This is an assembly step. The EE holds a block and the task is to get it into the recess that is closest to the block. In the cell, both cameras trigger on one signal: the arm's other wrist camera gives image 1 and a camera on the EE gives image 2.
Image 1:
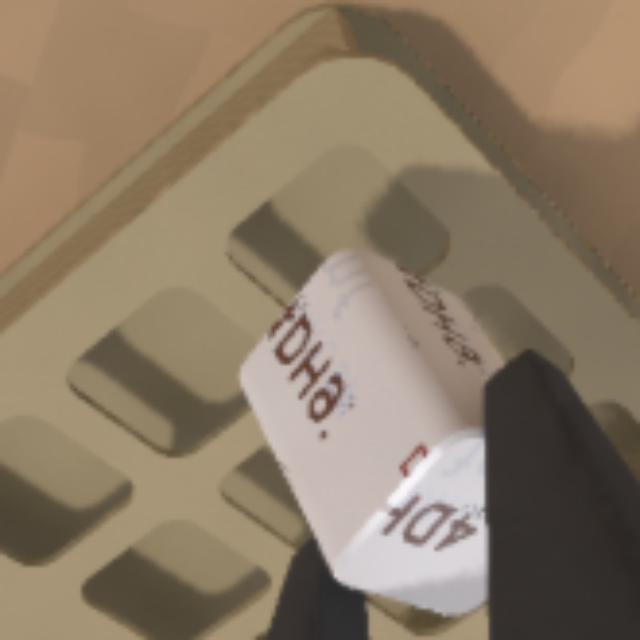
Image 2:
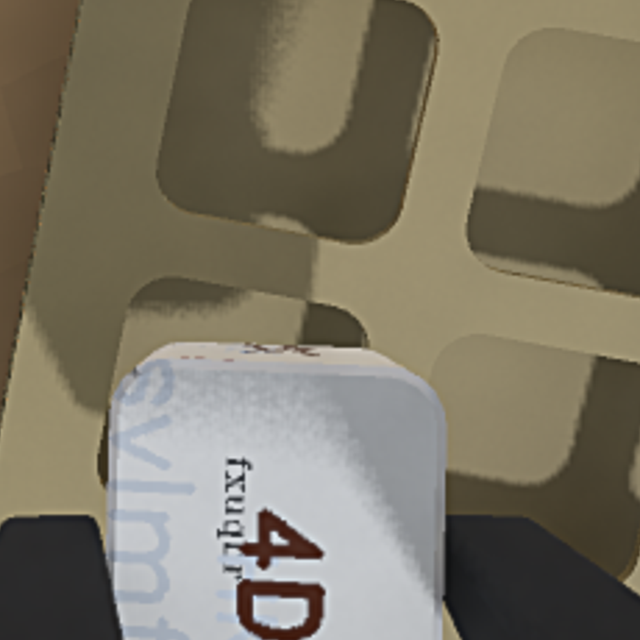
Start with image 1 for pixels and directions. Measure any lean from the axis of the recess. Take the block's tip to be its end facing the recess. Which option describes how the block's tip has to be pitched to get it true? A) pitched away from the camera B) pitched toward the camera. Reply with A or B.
A

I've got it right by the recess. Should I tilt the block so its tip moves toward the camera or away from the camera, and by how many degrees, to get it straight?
Tip away from the camera, 5°

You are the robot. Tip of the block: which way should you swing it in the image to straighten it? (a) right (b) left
a

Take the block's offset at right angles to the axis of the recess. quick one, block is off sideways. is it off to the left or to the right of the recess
to the left

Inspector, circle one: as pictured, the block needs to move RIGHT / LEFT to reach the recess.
Right

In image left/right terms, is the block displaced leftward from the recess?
Yes

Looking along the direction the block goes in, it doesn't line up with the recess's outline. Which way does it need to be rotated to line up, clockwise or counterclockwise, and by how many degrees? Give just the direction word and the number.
clockwise 10

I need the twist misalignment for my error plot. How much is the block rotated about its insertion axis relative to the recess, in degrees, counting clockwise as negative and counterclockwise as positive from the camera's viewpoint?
10°

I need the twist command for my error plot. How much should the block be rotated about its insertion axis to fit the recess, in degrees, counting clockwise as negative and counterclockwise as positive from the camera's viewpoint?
-10°
